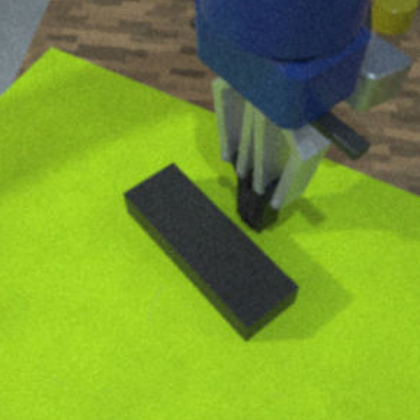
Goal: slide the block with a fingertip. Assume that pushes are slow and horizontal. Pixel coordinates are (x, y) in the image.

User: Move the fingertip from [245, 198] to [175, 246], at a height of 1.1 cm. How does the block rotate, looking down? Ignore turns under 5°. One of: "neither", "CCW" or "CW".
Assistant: CCW
